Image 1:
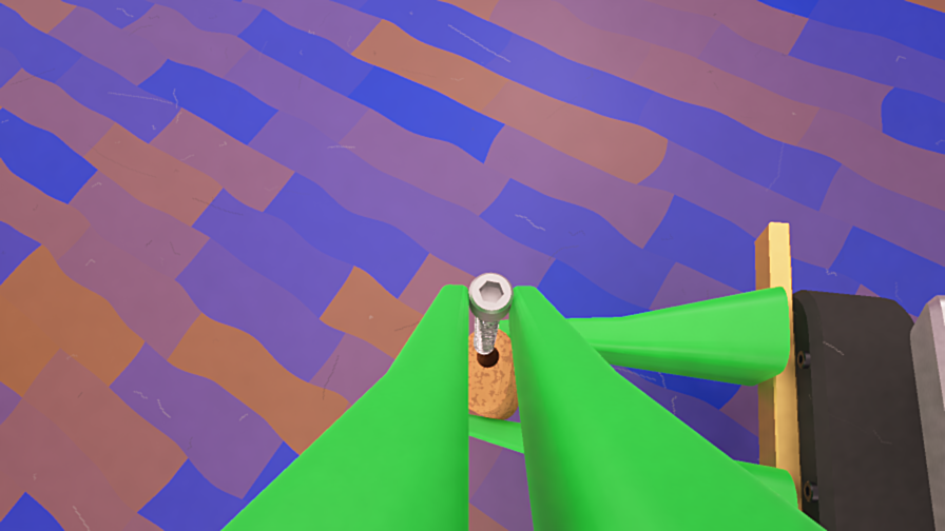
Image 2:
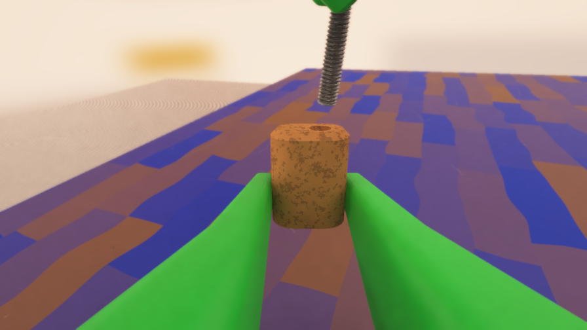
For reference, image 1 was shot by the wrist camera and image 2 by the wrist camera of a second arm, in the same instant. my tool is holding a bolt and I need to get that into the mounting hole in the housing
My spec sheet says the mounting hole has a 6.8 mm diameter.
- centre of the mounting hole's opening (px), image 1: [487, 356]
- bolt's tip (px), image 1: [484, 344]
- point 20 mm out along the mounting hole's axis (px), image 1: [474, 340]
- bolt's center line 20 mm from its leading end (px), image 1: [487, 321]
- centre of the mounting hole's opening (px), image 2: [320, 128]
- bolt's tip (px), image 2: [326, 102]
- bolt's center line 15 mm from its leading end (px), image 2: [334, 51]
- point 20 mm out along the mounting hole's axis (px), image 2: [322, 60]
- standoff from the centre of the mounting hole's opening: 7.9 mm
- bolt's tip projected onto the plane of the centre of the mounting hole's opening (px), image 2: [325, 128]
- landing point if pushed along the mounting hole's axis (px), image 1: [488, 350]

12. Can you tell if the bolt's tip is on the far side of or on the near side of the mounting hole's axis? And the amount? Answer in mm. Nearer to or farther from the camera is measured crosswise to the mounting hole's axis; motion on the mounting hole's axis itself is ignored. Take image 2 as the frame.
far side, 0.2 mm

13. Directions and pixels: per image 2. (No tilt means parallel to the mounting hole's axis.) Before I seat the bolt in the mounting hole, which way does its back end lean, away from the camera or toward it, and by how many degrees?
Toward the camera, by 11 degrees.

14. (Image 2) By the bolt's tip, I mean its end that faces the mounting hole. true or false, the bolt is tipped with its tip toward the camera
false

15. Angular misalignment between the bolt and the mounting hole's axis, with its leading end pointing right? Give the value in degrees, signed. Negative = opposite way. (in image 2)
-6

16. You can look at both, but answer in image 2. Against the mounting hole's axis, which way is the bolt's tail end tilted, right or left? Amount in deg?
right, 6 degrees

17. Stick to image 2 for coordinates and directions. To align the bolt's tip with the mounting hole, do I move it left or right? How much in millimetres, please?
left, 1.7 mm

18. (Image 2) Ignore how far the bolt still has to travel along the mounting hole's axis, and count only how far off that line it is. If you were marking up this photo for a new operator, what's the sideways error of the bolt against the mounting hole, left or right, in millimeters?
Right, 1.7 mm
